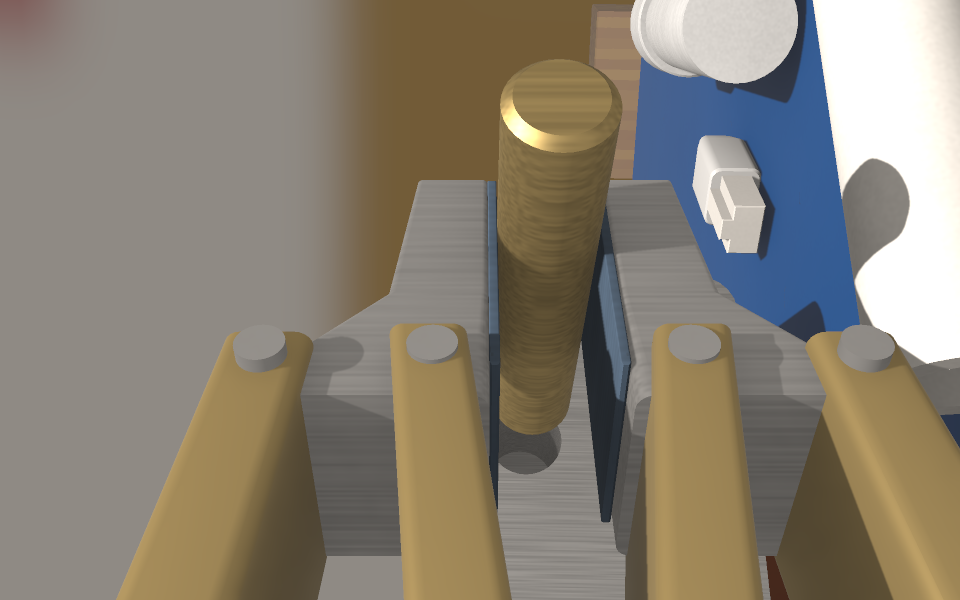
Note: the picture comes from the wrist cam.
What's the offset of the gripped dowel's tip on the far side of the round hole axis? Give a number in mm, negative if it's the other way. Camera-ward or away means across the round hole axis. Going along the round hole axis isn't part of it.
-1.0

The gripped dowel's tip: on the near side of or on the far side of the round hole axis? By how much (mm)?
Near side, 1.0 mm

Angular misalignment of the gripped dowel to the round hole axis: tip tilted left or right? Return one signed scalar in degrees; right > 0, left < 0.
+1

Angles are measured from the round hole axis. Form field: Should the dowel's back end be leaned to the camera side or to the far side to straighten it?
The back end should be leaned 2° to the camera side.
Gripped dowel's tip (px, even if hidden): x=530, y=402
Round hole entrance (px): x=525, y=439
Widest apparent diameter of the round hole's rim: 72 px
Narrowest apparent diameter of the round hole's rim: 68 px
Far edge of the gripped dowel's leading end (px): x=534, y=374
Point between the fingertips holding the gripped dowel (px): x=540, y=261
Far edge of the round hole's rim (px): x=529, y=406
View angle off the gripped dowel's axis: 25°
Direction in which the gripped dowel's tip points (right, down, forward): [0.00, 0.50, 0.86]
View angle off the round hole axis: 21°
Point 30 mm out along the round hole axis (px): x=535, y=359

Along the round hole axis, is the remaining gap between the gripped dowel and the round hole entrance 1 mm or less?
No
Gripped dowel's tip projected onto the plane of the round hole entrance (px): x=525, y=445
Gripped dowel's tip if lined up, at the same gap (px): x=530, y=395
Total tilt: 2°
